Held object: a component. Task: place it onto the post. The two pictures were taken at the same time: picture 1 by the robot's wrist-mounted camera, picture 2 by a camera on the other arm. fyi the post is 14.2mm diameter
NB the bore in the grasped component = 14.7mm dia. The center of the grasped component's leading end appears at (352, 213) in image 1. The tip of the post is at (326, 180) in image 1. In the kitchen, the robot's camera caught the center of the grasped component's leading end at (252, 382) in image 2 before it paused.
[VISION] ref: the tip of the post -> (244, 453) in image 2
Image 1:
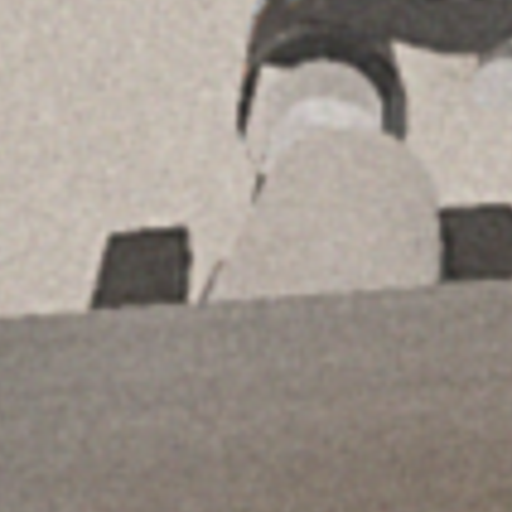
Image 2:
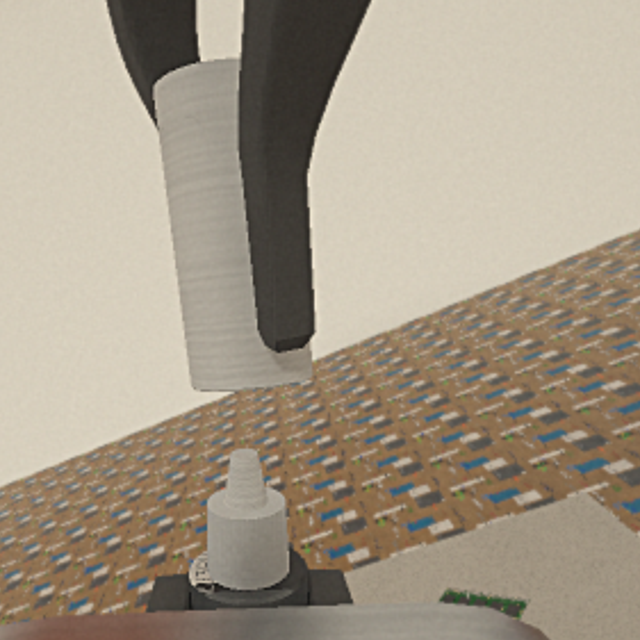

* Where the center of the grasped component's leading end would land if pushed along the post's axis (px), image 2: (254, 457)
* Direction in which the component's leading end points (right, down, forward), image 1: [0.11, -0.34, 0.93]
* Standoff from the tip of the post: 11.6 mm
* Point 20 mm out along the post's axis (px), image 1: (330, 260)

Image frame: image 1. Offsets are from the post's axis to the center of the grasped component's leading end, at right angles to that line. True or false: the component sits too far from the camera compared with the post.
False

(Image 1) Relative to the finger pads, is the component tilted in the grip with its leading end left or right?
Right
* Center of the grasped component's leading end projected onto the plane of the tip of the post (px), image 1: (347, 171)
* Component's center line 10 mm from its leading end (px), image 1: (338, 259)

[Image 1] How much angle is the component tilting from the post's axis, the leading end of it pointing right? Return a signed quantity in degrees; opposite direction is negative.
9

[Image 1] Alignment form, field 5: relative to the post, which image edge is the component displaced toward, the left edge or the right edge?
Right edge

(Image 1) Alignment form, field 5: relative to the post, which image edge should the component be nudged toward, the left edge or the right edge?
Left edge
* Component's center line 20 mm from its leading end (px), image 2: (237, 228)

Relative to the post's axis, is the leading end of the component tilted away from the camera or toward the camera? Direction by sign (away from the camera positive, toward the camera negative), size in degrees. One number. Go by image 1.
-1
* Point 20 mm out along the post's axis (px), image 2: (239, 319)

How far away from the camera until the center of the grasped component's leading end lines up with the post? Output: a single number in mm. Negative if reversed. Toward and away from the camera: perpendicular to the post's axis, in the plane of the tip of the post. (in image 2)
1.9

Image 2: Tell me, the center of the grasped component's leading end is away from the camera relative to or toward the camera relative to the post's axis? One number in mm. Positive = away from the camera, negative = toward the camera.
-1.9

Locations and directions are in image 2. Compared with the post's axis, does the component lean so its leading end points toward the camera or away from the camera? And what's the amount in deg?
8° toward

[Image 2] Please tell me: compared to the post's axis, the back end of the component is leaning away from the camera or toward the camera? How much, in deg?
8° away
